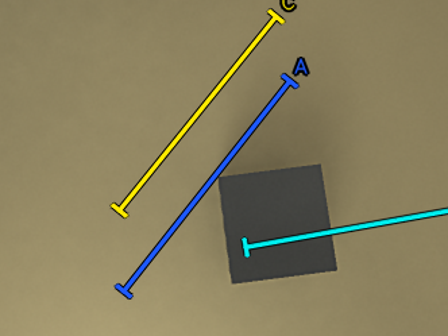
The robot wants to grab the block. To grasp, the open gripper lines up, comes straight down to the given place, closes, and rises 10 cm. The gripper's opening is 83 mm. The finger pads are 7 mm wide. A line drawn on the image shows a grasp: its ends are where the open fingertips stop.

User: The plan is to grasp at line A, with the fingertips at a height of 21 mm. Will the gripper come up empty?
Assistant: Yes
